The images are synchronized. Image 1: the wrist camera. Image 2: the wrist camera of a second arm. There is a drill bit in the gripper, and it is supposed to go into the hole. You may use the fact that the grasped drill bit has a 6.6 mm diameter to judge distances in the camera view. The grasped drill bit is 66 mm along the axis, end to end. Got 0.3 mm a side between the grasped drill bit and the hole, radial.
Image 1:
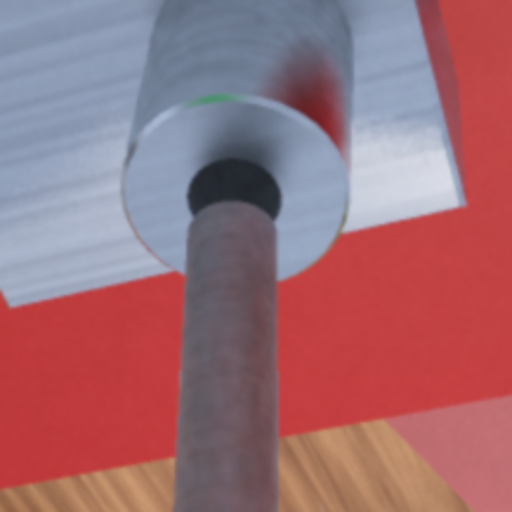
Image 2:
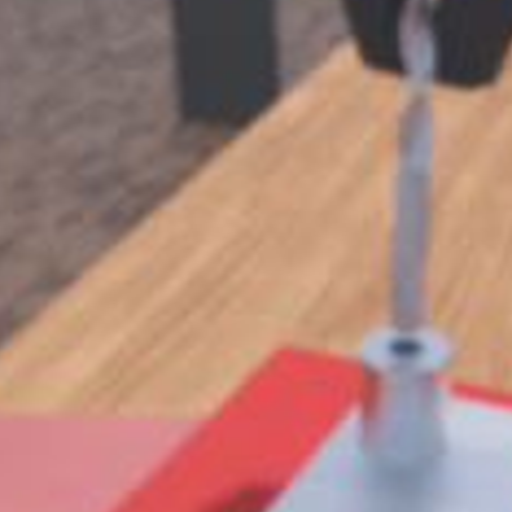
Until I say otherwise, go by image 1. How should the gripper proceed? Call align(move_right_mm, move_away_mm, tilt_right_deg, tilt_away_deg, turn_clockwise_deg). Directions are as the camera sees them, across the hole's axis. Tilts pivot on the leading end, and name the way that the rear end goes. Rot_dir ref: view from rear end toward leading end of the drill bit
align(-0.1, -0.1, -4, -6, 0)
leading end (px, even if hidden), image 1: (232, 229)
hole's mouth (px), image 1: (234, 199)
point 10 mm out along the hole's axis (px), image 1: (224, 281)
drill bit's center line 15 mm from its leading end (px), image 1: (228, 381)
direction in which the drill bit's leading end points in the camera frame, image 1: [0.03, -0.79, 0.61]
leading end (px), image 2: (406, 328)
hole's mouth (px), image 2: (405, 346)
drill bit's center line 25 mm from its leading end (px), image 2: (412, 194)
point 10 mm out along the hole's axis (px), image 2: (406, 298)
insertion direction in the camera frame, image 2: [-0.03, 0.82, 0.57]
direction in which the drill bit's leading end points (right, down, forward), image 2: [-0.06, 0.88, 0.47]
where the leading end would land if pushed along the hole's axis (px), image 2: (405, 346)
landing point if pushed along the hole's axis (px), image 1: (235, 200)
